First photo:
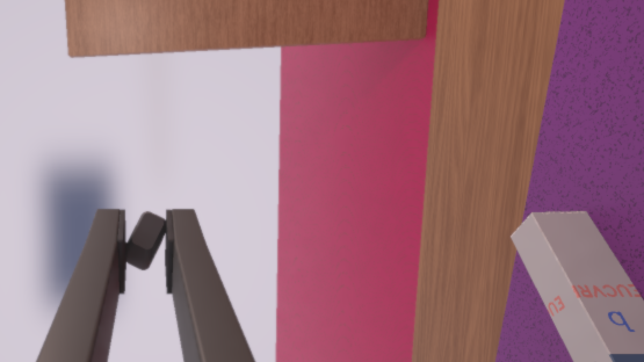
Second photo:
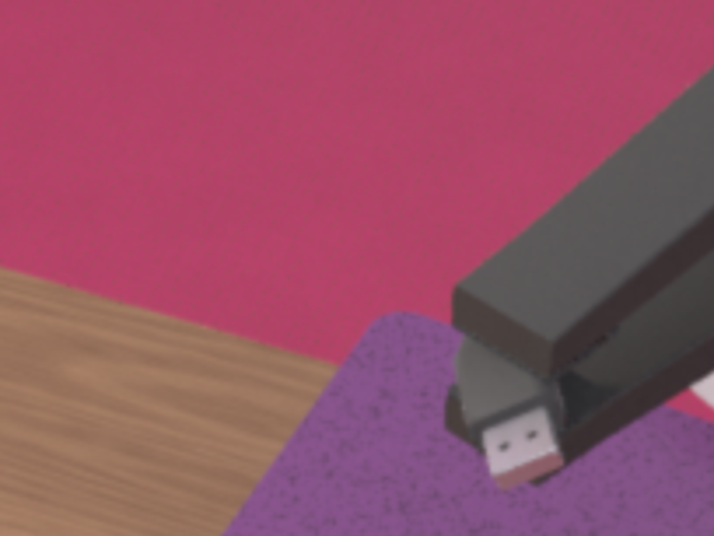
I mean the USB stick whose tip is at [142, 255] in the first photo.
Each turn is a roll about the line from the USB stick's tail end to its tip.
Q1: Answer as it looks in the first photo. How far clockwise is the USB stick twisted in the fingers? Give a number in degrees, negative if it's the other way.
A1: 26
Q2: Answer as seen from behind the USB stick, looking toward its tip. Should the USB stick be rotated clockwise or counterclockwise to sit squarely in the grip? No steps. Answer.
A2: Counterclockwise
